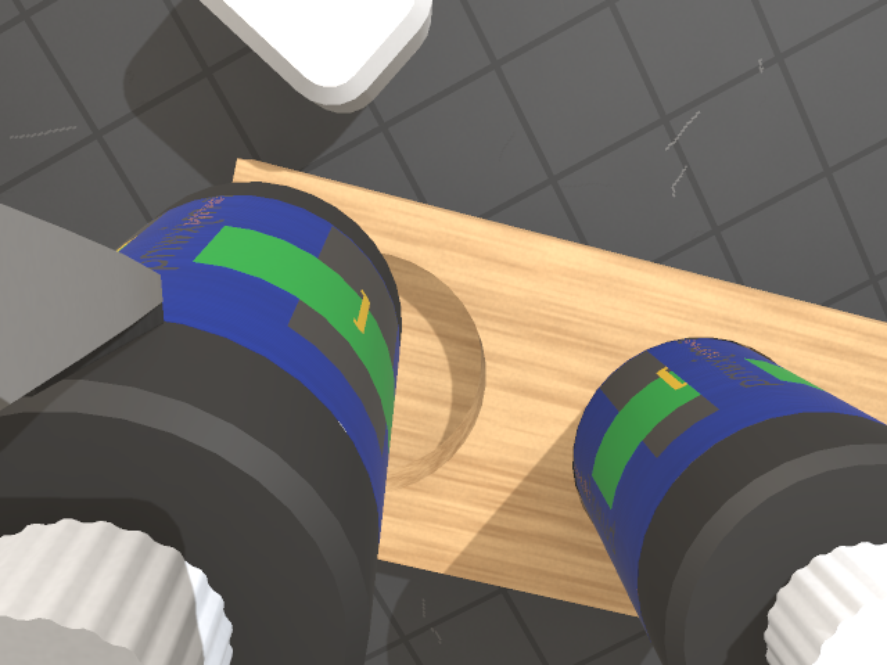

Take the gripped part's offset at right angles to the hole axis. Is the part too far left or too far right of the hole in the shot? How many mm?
Left, 16.3 mm
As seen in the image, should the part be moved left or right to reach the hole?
Right
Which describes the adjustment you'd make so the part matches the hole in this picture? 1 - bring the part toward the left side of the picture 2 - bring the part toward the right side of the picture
2
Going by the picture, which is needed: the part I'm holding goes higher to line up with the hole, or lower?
lower
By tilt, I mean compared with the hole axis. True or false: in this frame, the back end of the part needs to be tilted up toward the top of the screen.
True
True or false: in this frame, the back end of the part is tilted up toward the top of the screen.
False
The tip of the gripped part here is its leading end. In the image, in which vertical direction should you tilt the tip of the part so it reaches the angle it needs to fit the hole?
Down
